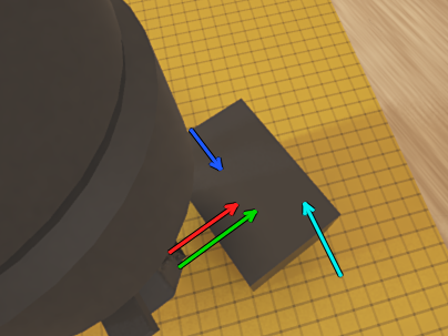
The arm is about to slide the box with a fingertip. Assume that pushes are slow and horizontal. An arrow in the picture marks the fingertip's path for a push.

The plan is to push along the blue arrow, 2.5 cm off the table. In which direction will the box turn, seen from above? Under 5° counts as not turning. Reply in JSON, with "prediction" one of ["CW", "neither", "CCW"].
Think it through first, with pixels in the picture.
The push goes from (191, 129) to (220, 168).
In the picture, it goes mostly down.
The center of mass is at (247, 202). Projected to the push's height, it's at (248, 207).
The push's line passes through the center of mass.
Pushing down, through the center of mass, slides it with almost no turn.
Answer: {"prediction": "neither"}
